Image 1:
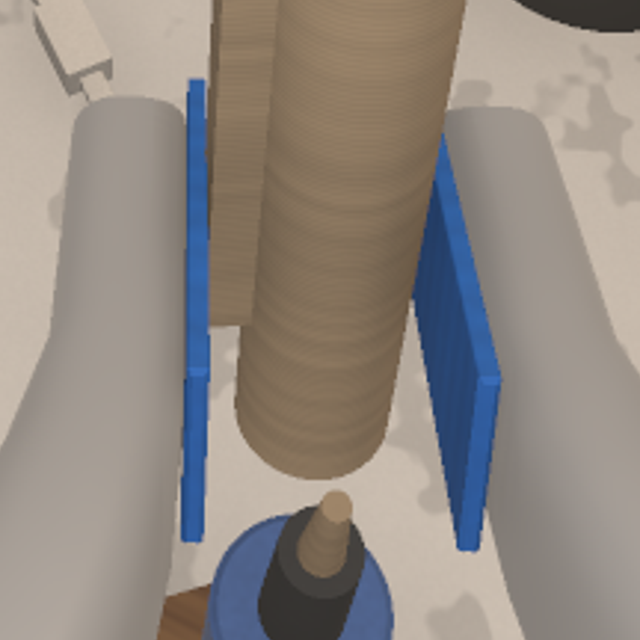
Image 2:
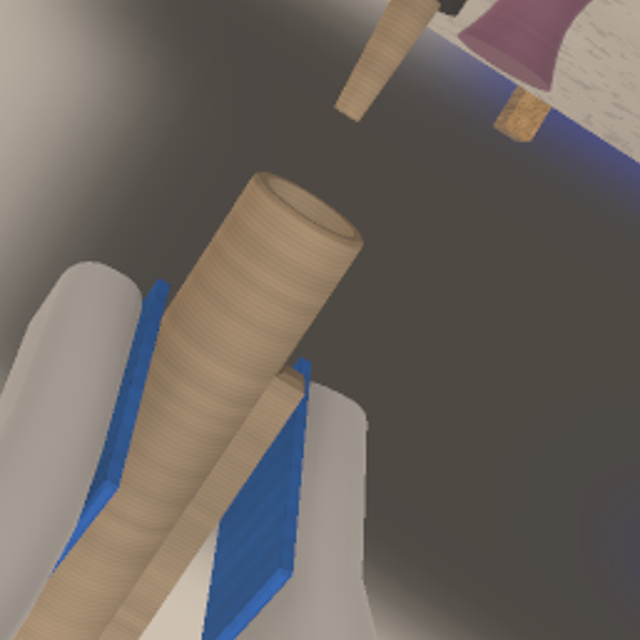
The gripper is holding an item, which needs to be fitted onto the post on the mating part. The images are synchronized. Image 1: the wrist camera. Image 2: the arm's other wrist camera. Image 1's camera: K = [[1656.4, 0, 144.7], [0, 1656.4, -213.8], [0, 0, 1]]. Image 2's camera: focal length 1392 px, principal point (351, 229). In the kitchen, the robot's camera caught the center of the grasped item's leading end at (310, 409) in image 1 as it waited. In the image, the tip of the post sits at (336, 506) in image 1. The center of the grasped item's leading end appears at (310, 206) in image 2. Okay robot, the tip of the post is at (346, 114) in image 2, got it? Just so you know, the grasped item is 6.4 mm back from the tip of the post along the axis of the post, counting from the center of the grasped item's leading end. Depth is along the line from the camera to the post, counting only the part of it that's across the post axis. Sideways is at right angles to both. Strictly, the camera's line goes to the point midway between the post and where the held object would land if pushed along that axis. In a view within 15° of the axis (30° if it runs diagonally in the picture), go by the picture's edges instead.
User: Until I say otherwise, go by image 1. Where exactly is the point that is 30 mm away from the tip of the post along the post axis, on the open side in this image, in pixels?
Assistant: (406, 302)
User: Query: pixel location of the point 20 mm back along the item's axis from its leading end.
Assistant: (338, 196)
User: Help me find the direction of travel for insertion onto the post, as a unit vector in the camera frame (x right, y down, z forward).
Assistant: [-0.02, 0.64, 0.77]
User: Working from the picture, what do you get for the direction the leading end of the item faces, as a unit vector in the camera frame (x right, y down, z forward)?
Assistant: [-0.01, 0.78, 0.63]
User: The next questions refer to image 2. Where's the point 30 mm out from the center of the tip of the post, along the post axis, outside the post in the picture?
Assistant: (107, 503)
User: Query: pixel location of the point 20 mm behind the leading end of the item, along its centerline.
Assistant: (159, 436)
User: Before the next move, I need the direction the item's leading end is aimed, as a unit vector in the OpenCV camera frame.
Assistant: [0.54, -0.82, -0.19]
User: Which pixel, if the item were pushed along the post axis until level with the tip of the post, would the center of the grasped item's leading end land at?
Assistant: (360, 126)
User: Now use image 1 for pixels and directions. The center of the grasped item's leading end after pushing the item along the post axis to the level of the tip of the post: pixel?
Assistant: (301, 447)
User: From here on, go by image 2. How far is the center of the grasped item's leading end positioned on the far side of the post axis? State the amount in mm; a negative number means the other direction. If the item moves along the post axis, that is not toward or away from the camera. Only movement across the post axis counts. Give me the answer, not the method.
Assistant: 4
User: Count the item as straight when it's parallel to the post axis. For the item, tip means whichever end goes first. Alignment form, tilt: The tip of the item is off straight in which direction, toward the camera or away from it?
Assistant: The tip is off straight by 11° toward the camera.
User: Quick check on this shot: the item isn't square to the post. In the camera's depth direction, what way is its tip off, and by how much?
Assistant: Toward the camera, 11°
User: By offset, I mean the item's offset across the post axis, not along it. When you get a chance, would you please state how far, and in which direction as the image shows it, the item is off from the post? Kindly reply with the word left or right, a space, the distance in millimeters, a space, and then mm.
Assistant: right 1 mm
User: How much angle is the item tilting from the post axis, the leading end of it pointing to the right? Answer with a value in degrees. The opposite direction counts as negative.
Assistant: 2
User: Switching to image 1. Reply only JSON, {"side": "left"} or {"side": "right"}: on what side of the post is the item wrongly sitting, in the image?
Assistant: {"side": "left"}
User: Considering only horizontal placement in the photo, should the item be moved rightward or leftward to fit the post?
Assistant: It should be moved rightward.
